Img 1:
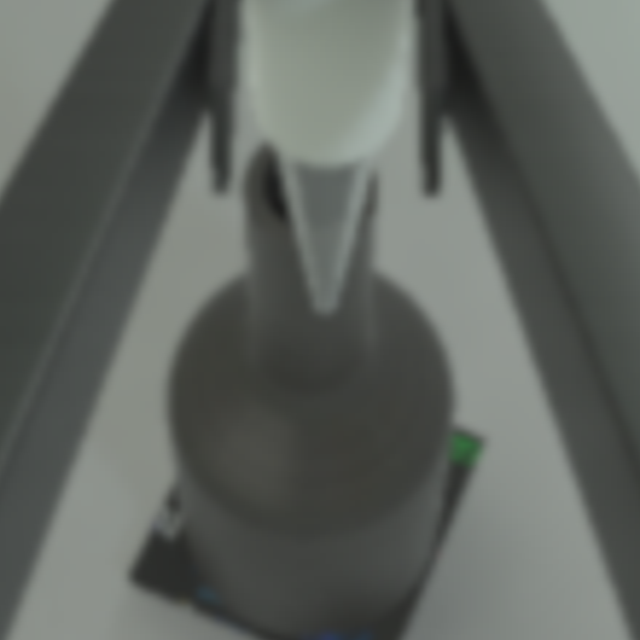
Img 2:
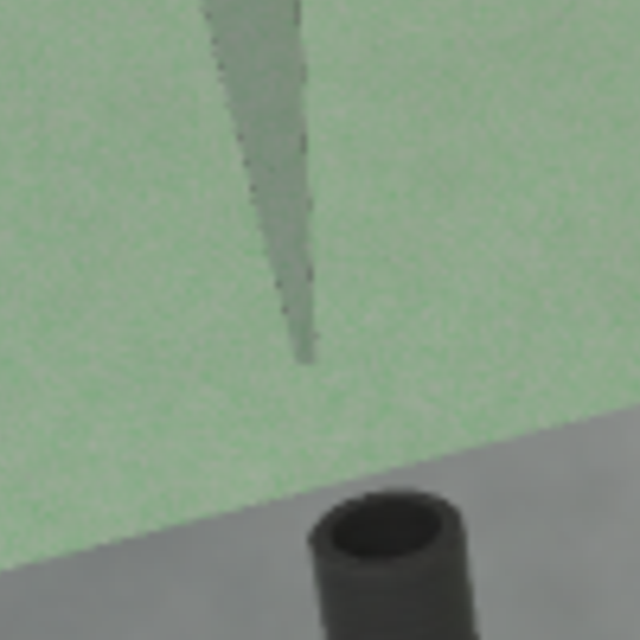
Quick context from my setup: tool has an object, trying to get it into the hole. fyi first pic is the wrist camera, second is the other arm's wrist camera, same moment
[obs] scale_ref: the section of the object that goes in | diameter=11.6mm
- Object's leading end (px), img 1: [324, 304]
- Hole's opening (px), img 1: [310, 184]
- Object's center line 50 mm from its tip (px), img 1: [327, 102]
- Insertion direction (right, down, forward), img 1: [-0.01, 0.58, 0.82]
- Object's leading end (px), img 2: [306, 360]
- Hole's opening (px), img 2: [385, 529]
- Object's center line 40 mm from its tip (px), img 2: [255, 27]
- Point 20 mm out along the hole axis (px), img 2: [363, 369]
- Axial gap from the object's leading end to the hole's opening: 11 mm
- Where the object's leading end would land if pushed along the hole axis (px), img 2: [319, 447]
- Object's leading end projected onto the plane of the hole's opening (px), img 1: [324, 341]

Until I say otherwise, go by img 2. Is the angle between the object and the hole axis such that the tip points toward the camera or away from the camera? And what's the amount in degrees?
0°

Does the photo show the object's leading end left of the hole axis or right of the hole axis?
Left

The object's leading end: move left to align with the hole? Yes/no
No

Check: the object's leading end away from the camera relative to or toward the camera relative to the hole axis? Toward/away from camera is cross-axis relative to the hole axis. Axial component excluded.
Away

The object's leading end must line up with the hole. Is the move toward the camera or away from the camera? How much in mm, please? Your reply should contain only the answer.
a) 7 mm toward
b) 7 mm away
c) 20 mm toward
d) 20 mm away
c

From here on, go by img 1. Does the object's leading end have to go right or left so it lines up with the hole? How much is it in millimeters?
Left, 2 mm

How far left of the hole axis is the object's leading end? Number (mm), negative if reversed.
-2

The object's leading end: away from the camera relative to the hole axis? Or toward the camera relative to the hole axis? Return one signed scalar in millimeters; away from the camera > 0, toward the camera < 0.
-21

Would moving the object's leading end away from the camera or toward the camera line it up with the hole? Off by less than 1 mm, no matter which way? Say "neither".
Away
